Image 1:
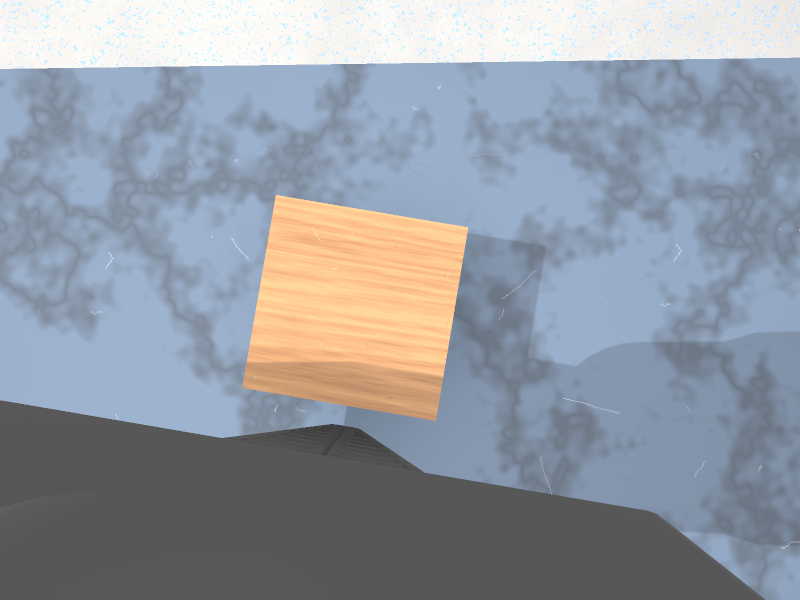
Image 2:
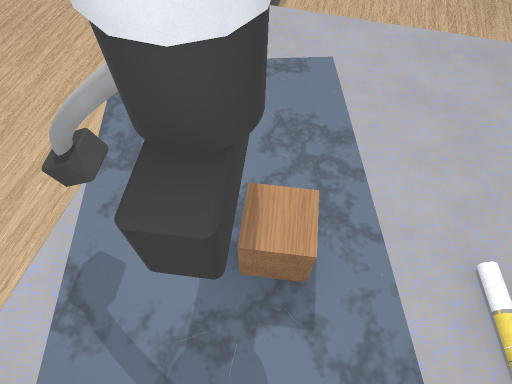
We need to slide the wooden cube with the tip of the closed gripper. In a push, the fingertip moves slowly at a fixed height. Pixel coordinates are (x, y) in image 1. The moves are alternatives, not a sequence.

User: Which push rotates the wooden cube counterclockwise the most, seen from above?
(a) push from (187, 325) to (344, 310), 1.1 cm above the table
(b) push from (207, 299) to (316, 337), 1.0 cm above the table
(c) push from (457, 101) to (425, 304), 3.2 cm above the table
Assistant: (b)

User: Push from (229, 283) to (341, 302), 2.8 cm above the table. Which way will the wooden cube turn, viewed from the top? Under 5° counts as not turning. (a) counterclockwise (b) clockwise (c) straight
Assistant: c

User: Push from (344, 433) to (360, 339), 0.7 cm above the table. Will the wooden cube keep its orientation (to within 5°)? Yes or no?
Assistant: Yes

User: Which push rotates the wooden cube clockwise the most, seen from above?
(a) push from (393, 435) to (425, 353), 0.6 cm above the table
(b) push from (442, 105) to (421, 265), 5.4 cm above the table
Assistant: (b)

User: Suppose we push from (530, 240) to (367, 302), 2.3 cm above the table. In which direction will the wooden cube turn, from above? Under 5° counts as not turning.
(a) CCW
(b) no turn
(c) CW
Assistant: a

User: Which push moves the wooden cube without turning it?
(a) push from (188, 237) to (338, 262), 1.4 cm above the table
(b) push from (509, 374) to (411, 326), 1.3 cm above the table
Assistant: (b)

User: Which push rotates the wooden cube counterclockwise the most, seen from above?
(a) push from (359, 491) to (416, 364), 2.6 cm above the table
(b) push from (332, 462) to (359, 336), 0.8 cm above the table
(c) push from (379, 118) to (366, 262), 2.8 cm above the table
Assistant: (a)
